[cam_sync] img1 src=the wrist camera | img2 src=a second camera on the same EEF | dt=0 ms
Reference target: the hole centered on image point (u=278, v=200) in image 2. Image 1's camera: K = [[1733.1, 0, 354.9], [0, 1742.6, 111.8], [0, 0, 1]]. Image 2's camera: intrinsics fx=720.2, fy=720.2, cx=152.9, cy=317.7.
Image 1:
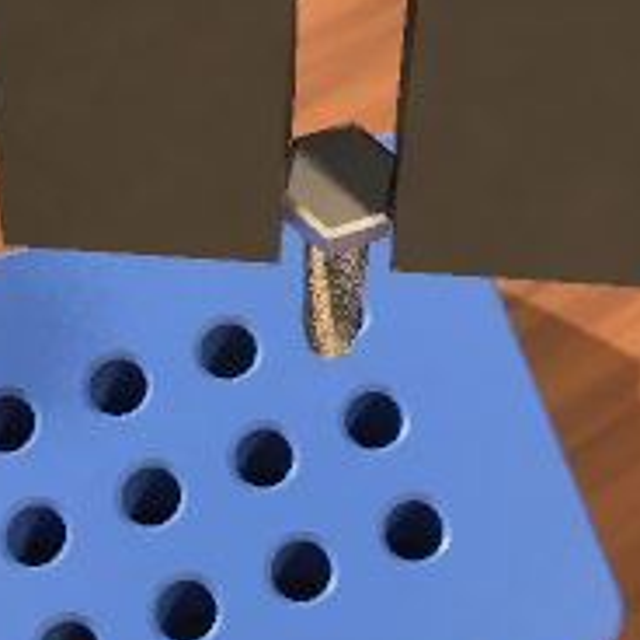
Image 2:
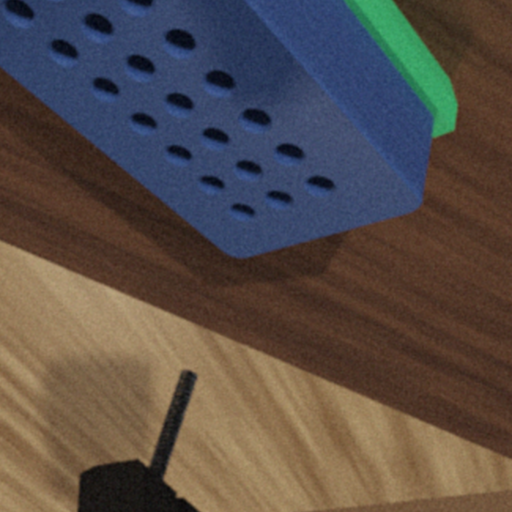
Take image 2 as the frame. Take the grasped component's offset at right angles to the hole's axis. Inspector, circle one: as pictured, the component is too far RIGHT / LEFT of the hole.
Left
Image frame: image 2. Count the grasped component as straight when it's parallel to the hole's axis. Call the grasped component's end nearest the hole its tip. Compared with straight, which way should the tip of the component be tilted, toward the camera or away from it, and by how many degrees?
Away from the camera, 1.6°
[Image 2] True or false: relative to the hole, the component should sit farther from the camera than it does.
True
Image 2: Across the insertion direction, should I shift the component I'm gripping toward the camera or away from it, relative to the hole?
I should shift it away from the camera.
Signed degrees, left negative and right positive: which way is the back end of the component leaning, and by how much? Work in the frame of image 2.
-2.4°
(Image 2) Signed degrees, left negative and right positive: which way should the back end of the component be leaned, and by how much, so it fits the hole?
+2.4°
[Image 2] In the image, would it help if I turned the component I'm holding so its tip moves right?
No
